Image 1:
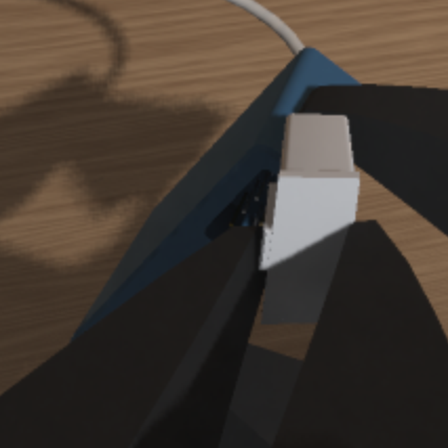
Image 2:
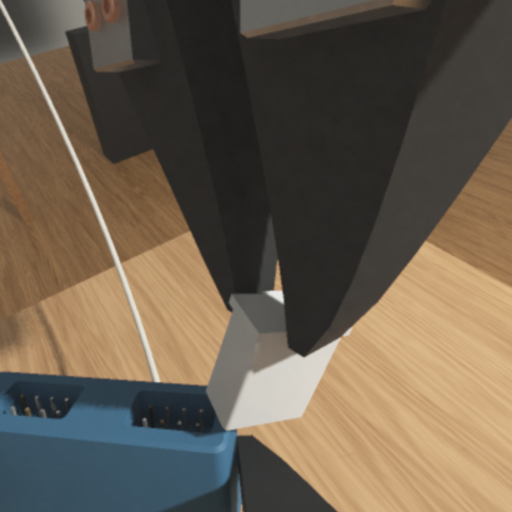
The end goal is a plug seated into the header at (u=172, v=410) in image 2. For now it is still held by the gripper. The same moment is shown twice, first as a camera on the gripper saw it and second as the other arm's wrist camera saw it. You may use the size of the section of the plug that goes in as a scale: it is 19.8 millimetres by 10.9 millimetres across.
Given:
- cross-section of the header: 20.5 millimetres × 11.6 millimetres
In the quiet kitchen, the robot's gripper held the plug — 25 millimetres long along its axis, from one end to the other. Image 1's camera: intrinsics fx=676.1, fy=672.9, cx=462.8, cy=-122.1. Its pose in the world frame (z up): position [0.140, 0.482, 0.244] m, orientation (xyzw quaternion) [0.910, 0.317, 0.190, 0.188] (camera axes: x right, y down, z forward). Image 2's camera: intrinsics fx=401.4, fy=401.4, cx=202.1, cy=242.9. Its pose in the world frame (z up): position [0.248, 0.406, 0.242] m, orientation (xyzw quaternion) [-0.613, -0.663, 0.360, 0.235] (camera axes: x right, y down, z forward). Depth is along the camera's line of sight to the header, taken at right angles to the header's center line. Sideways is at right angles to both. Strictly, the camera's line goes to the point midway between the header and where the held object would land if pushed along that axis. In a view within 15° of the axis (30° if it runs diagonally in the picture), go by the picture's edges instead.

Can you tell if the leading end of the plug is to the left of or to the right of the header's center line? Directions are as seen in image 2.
Right
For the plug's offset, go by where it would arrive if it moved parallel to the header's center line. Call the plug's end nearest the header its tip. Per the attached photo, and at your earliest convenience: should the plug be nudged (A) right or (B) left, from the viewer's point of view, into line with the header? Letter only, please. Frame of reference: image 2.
B
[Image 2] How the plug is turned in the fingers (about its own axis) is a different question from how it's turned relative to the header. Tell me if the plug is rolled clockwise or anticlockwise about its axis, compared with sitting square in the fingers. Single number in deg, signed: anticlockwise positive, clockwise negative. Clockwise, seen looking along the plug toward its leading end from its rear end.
-11
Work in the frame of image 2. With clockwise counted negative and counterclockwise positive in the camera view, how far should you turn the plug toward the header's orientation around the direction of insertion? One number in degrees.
-33°
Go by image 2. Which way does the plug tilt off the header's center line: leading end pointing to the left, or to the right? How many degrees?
18° left
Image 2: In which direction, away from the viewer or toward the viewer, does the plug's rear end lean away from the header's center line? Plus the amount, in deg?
7° toward
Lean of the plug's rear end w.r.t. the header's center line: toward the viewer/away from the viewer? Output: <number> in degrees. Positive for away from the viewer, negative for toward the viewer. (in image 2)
-7
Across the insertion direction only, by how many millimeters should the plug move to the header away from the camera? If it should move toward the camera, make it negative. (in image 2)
+4.1 mm
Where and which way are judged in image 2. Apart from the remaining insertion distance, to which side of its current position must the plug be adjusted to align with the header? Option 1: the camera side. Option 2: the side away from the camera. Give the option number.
2
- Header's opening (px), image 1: (256, 217)
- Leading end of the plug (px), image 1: (311, 167)
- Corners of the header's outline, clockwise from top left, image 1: (264, 166), (313, 202), (248, 265), (200, 232)
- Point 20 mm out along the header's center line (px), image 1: (216, 309)
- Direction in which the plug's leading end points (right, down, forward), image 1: [-0.22, -0.05, 0.98]
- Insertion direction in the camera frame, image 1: [0.03, -0.27, 0.96]
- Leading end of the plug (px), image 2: (253, 403)
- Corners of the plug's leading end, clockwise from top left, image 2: (204, 389), (278, 379), (303, 417), (223, 432)
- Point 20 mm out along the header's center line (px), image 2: (163, 336)
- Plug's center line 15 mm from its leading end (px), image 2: (275, 351)
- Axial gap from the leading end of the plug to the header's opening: 3.5 mm
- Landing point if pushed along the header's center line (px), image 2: (254, 416)
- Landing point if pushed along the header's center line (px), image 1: (316, 154)
